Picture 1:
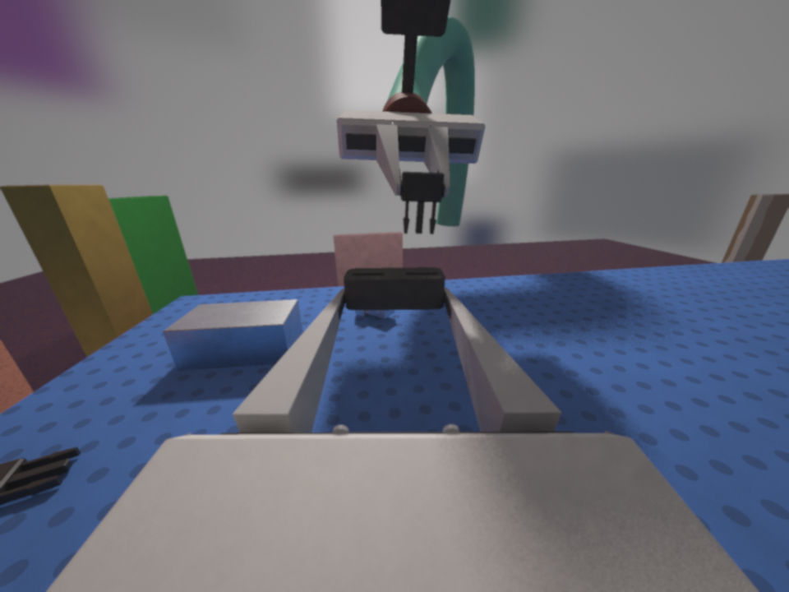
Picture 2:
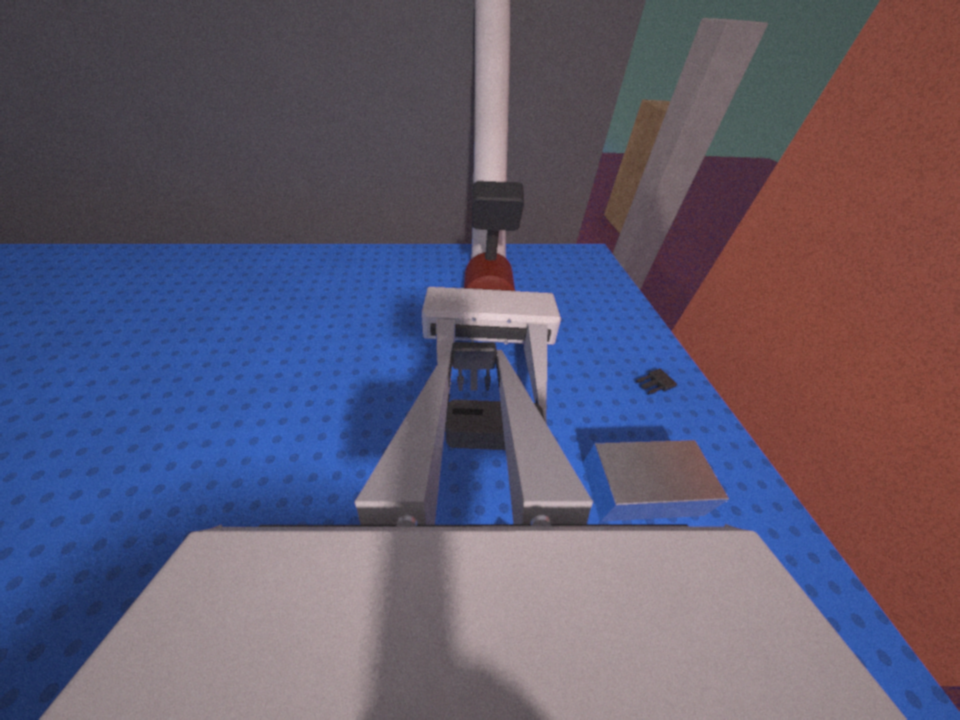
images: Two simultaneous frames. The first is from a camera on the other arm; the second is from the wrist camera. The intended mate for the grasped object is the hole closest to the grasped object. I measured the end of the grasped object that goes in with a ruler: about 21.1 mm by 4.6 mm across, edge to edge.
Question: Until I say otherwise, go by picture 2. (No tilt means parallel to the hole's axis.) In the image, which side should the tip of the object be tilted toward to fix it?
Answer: Left

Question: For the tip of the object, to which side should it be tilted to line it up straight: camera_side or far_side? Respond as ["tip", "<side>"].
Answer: ["tip", "far_side"]

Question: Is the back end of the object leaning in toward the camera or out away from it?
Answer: away

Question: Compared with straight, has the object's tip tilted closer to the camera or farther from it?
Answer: Closer to the camera.

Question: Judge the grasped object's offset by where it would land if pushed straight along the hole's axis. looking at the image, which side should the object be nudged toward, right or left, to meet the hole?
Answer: left

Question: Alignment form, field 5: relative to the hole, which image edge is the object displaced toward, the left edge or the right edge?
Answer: Right edge

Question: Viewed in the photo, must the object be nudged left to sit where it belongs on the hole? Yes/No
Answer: Yes
